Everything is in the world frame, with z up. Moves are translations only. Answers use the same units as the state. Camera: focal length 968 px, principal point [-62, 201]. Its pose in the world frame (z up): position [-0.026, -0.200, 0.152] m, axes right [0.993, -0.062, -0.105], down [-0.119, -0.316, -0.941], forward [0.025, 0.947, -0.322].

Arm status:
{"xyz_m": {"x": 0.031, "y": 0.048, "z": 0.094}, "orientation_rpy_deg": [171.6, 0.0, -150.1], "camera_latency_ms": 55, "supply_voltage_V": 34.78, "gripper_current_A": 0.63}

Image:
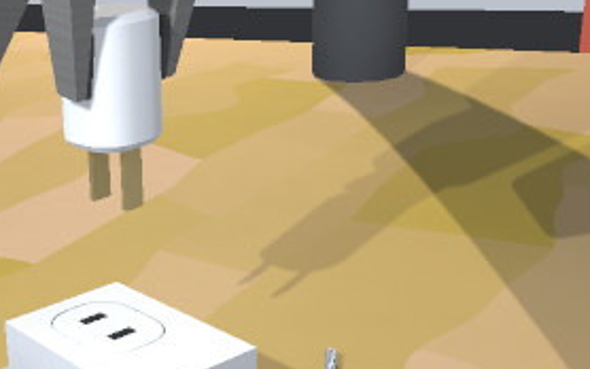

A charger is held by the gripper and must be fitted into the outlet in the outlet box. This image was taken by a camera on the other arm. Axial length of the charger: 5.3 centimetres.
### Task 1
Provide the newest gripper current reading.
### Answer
0.63 A
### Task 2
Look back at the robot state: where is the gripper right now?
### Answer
{"x": 0.031, "y": 0.048, "z": 0.094}
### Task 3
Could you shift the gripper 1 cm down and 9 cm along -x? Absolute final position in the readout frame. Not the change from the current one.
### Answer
{"x": -0.059, "y": 0.048, "z": 0.084}
